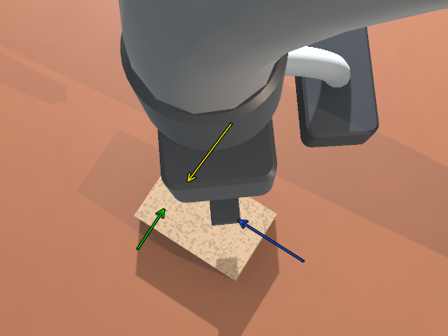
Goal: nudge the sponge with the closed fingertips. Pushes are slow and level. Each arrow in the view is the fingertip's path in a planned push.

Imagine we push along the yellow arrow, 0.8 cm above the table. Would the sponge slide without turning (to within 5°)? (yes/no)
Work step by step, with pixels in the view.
The push goes from [231, 124] to [188, 180].
In the view, it goes mostly down.
The center of mass is at [206, 216].
The push's line passes left of the center of mass.
Pushing down, left of the center of mass, turns it counterclockwise.
Answer: no
